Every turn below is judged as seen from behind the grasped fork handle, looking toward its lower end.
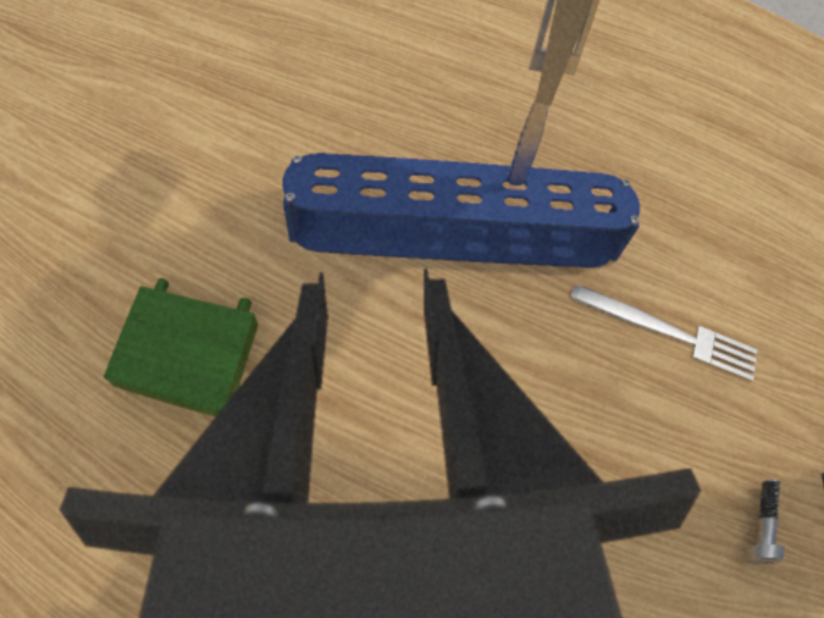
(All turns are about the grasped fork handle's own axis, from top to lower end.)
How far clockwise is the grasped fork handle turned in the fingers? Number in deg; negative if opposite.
-20
